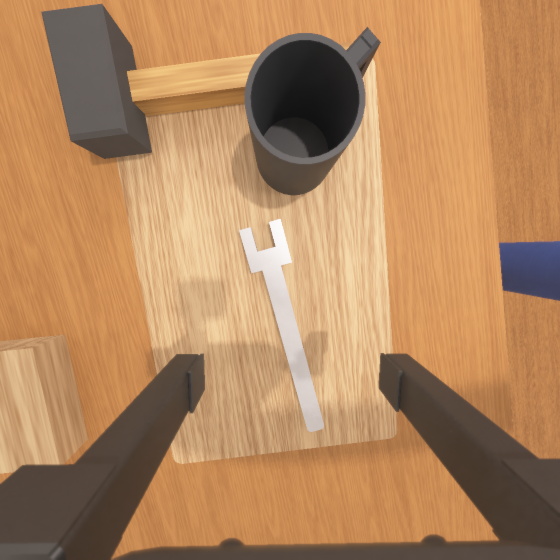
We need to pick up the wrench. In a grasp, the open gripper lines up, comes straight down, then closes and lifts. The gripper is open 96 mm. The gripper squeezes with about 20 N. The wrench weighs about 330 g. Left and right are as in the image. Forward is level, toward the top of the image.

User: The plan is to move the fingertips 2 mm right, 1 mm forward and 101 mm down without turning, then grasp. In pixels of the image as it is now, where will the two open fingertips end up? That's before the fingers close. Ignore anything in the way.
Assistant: [236, 318] and [336, 318]

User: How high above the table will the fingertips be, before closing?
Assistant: 6 mm

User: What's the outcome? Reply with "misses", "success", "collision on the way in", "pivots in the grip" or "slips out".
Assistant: success
